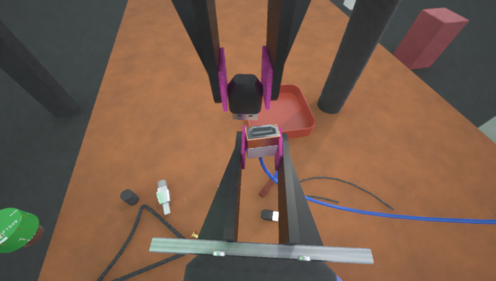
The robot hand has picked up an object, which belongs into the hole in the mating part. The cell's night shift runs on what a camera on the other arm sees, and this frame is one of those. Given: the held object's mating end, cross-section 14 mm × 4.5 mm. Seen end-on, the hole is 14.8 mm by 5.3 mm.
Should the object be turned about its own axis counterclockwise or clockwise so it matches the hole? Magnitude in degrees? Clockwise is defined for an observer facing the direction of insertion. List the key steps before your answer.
Across its leading end, its midline runs from [232, 116] to [257, 117]
Matched to the hole, that would run from [232, 118] to [257, 115]
So it's rolled about 9° clockwise
=> Counterclockwise, 9 degrees
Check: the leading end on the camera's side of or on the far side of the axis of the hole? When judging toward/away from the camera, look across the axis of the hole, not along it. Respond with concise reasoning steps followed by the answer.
Leading end at [245, 117], hole at [262, 131]
Gap along the axis ≈ 0.8 mm
Pushed straight in, it lands at [245, 117]
Its miss has a component of 12.6 px away from the camera
Scale that way ≈ 1.46 px/mm
Offset = 12.6 / 1.46 = 8.6 mm
=> Far side
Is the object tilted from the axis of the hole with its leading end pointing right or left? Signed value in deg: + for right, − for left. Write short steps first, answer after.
Leading end at [245, 117]
20 mm back along its center line: [245, 92]
If it were straight, that would be at [244, 92]
The difference has a component of 0.5 px right
At about 2.06 px/mm, that's 0.5 / 2.06 = 0.2 mm
Its tail end leans asin(0.2 / 20) = 1° that way, so its leading end points left
=> -1
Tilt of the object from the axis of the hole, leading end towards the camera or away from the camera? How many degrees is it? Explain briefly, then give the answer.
Leading end at [245, 117]
20 mm back along its center line: [245, 92]
If it were straight, that would be at [244, 92]
The difference has a component of 0.8 px towards the camera
At about 1.54 px/mm, that's 0.8 / 1.54 = 0.5 mm
Its tail end leans asin(0.5 / 20) = 1° that way, so its leading end points away from the camera
=> Away, 1 degree
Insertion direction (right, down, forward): [0.00, 0.50, 0.86]
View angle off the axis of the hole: 33 degrees
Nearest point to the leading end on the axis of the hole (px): [262, 130]
